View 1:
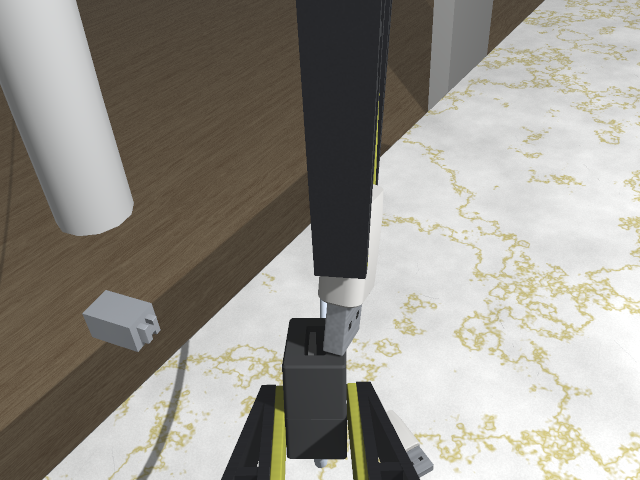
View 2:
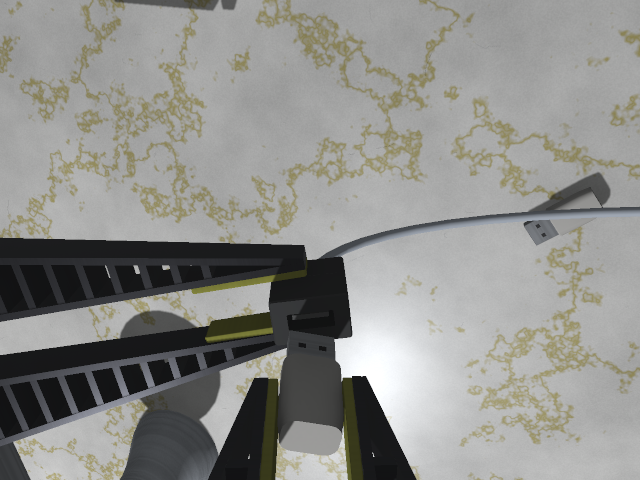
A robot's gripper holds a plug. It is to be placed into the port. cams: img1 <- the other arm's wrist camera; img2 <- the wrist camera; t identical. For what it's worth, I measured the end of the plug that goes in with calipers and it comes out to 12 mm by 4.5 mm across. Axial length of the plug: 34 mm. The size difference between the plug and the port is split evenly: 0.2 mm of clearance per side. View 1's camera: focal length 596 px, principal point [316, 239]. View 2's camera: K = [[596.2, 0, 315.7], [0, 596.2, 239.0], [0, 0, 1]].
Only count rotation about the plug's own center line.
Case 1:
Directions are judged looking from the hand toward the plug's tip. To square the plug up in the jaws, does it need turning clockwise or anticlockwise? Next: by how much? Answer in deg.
anticlockwise, 12 degrees
